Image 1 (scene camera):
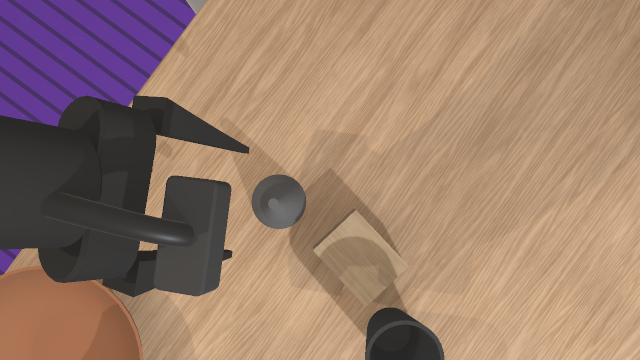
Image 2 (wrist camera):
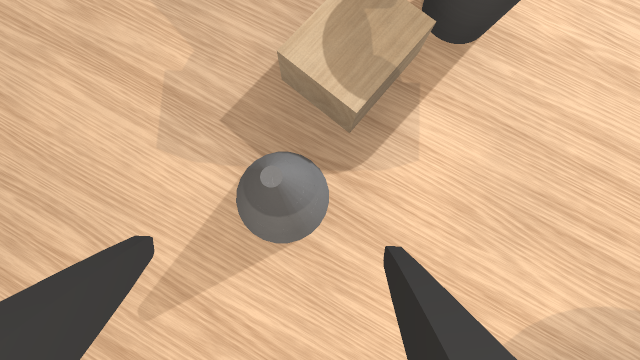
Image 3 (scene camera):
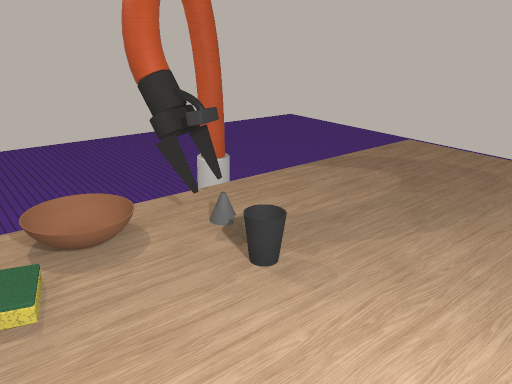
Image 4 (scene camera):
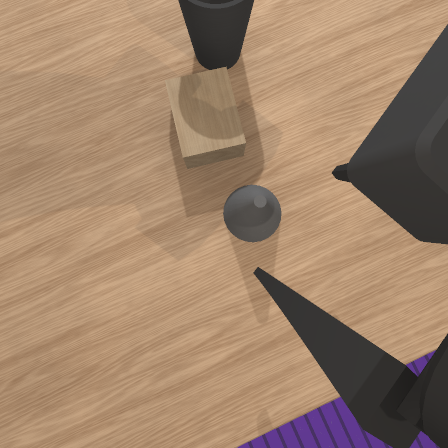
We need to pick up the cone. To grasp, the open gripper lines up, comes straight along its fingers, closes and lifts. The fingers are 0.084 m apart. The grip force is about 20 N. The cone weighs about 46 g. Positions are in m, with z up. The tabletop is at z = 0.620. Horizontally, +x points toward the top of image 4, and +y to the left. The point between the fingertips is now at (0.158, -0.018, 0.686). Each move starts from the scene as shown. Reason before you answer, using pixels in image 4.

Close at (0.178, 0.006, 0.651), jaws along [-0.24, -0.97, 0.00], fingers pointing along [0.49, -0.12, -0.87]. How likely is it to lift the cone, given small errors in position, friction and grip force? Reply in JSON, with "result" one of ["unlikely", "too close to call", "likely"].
Open fingertips: (207, 191) and (306, 214)
Their height above the table: 0.031 m
Way in: clear.
The fingers overlap it by 0.024 m from their tips.
Width at the pads: 0.030 m
Once gripped, the pads press on it about 25° from head-on.
Weight: about 46 g
Center of mass: (254, 210)
The pads can hold that.
Answer: {"result": "likely"}

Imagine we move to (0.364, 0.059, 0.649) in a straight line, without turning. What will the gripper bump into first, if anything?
Path of the gripper's tip: (297, 221) to (196, 3)
Height above the table: 0.066 m to 0.029 m
After 0.157 m, a finger hits the cup at (249, 15).
Answer: The cup
